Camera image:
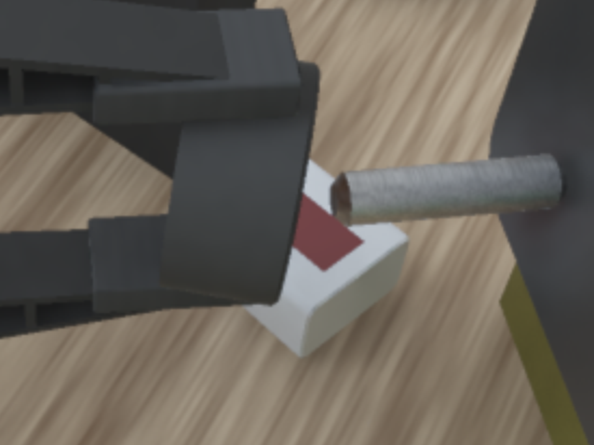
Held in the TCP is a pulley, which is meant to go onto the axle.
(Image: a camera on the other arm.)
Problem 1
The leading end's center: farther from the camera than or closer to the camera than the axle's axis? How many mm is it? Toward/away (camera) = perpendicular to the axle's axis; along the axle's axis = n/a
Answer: closer, 1 mm

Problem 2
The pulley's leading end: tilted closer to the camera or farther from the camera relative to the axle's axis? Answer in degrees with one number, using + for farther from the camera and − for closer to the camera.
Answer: -10
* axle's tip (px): (333, 200)
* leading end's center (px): (297, 186)
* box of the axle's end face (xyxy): [329, 183, 337, 216]
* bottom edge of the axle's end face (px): (334, 216)
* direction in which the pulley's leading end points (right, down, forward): [0.98, 0.17, -0.09]
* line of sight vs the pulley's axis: 87°
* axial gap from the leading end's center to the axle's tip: 6 mm
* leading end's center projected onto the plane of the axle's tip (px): (333, 183)
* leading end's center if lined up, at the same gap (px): (298, 203)
